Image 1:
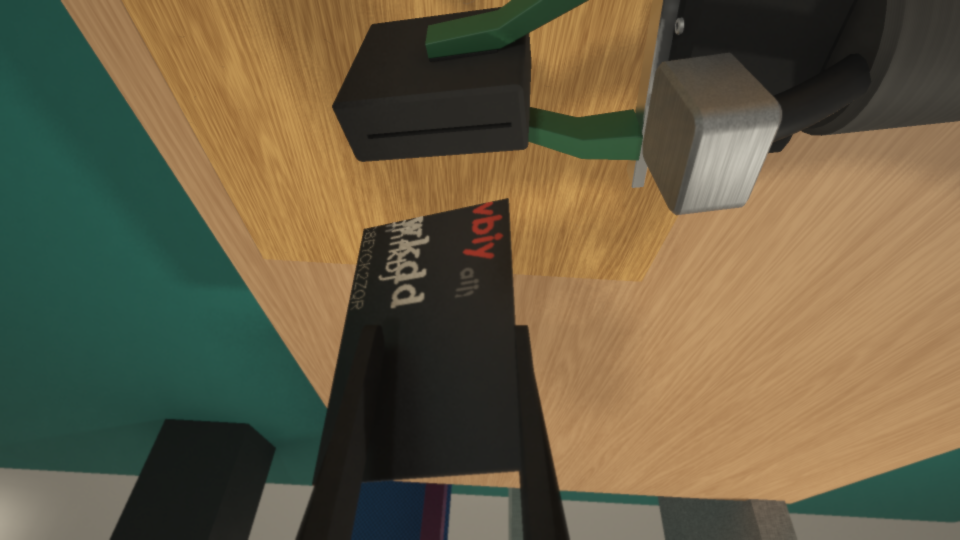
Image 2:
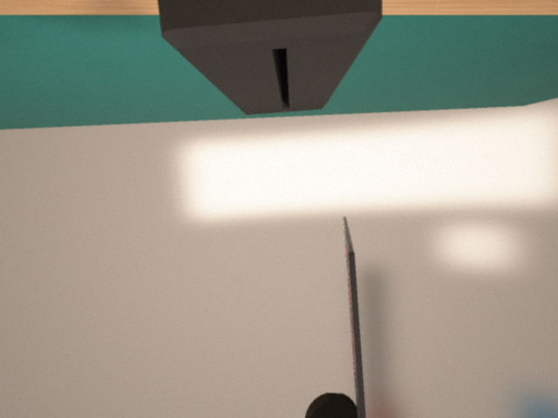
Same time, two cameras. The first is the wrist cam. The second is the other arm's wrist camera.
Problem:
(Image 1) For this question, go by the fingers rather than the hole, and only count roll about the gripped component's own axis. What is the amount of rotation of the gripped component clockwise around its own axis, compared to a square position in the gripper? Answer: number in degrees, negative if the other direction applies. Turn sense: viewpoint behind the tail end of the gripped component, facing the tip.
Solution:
-17
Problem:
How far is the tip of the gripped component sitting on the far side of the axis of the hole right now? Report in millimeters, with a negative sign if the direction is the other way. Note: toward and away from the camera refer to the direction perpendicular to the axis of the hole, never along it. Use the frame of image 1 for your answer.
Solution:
11
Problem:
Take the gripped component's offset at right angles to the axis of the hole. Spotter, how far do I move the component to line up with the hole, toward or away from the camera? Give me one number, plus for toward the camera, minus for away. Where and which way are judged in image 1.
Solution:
+11 mm
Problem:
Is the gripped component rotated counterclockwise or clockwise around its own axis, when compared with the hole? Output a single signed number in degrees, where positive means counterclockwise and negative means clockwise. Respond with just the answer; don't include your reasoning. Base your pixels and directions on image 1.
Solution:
7
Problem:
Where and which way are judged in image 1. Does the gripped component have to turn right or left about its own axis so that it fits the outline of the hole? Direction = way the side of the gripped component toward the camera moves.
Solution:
right
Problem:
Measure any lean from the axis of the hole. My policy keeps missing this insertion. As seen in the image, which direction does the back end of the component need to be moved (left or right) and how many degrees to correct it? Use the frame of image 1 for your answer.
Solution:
Left, 5 degrees
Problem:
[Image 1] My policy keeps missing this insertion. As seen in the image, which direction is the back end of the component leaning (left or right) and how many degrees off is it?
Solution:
Right, 5 degrees
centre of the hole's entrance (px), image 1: (437, 131)
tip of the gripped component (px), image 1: (433, 214)
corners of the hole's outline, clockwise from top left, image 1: (367, 134), (510, 122), (510, 127), (369, 139)
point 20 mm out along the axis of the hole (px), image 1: (428, 166)
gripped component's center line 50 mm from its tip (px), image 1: (423, 342)
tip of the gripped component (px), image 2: (346, 228)
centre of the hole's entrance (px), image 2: (283, 89)
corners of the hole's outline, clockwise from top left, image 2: (271, 50), (286, 48), (289, 107), (282, 108)
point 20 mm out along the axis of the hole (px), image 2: (289, 183)
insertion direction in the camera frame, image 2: [-0.07, -0.99, -0.15]
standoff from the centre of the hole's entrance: 31 mm
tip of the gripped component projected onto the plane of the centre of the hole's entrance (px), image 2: (341, 84)
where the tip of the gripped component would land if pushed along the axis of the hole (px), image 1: (445, 156)
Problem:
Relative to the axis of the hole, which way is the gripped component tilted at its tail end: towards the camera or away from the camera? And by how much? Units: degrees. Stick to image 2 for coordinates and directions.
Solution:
towards, 5 degrees
